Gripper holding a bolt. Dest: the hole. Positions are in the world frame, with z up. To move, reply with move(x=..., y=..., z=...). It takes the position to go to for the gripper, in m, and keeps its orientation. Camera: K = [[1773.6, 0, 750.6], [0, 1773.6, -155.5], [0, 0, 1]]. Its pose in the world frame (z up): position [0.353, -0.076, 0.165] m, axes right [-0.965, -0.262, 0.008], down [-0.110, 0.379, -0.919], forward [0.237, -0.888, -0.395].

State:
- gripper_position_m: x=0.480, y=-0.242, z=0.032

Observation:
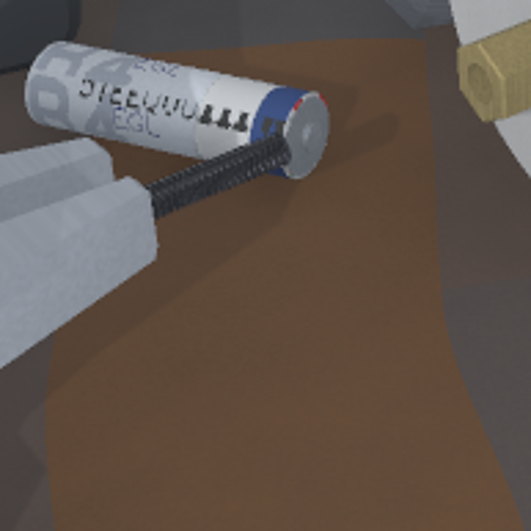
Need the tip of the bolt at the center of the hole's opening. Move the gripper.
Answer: move(x=0.461, y=-0.265, z=0.032)
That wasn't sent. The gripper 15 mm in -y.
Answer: move(x=0.480, y=-0.257, z=0.032)
